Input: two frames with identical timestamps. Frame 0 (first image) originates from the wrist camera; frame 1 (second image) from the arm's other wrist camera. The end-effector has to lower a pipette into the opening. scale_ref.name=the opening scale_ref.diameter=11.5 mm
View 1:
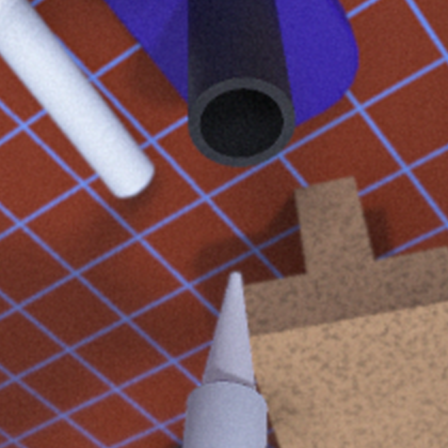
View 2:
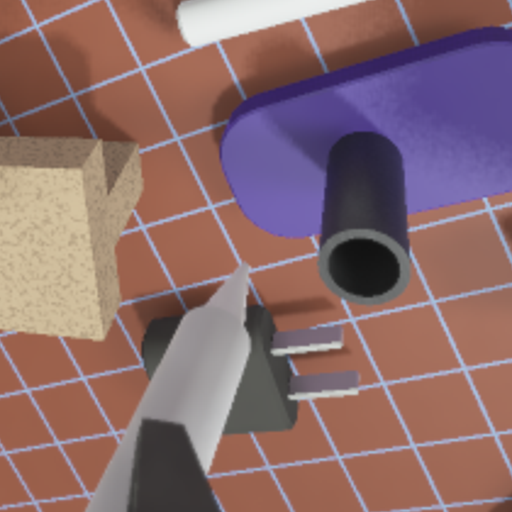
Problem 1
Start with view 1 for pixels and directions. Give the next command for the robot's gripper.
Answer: Swing the pipette's rear end 5.6° right and 4.5° closer to the camera, pivoting on its tip. Shift the pipette 2 mm right and 19 mm closer to the camera. Then guide it straight in.
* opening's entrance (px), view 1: (241, 124)
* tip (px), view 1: (235, 276)
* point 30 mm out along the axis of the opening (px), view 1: (254, 274)
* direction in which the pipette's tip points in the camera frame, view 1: [0.14, -0.69, 0.71]
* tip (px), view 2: (244, 266)
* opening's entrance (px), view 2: (363, 267)
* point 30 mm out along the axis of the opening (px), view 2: (361, 394)
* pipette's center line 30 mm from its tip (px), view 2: (198, 374)
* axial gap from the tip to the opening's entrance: 11 mm
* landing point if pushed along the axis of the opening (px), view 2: (253, 231)
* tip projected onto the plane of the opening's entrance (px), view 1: (232, 227)
